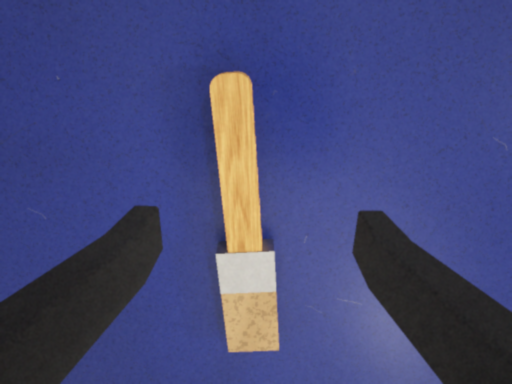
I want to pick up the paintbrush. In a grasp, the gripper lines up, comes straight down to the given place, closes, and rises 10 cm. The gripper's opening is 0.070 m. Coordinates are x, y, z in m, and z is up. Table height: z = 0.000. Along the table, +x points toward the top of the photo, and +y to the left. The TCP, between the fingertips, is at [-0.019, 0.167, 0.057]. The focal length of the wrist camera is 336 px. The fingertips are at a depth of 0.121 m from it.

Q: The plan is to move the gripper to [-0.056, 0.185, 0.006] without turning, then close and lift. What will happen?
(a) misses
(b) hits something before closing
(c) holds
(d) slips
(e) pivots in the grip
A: c

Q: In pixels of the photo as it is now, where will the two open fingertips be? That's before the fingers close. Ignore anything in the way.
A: [161, 242] and [289, 245]
